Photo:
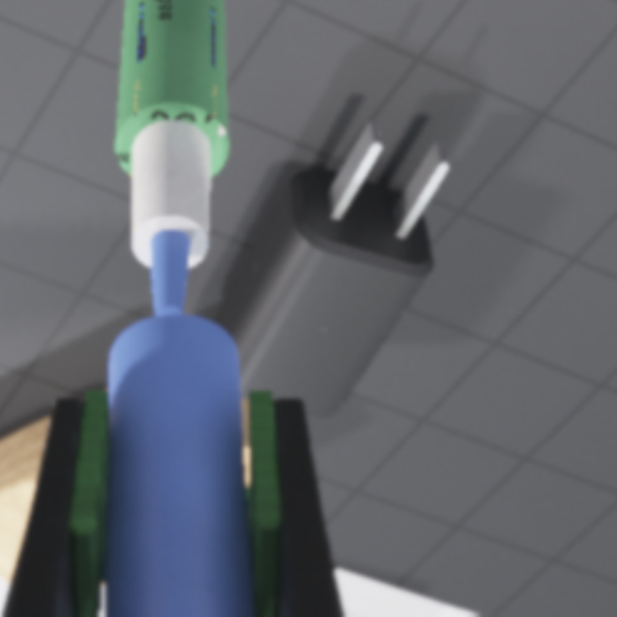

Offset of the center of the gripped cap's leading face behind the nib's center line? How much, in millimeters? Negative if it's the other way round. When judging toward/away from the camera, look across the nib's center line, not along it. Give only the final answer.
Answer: 1.7
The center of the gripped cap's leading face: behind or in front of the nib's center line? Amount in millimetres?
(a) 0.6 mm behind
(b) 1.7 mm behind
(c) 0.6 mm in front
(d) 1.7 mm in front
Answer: b
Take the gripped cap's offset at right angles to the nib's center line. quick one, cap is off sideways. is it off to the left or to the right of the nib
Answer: to the right
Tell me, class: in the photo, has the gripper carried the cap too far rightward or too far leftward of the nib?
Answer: It has carried it too far rightward.
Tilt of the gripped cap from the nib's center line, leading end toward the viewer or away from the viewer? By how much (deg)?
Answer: Away, 1.0°
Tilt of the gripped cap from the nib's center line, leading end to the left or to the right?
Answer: Left
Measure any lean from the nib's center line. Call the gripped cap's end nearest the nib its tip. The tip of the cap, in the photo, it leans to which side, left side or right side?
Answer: left
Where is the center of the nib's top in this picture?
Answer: (168, 314)
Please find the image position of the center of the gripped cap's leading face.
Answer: (174, 357)
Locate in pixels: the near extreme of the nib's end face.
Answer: (169, 305)
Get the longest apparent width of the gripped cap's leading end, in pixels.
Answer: 127 px
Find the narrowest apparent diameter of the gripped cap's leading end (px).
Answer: 89 px
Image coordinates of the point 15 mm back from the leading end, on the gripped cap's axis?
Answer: (177, 481)
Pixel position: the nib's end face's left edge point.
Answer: (155, 314)
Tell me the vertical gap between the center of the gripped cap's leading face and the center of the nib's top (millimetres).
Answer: 4.2 mm
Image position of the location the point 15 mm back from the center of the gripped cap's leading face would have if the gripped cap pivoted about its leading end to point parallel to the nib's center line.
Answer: (172, 483)
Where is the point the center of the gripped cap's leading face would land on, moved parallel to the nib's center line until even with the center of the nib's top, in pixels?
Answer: (174, 326)
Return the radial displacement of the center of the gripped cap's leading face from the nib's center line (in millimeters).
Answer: 1.8 mm
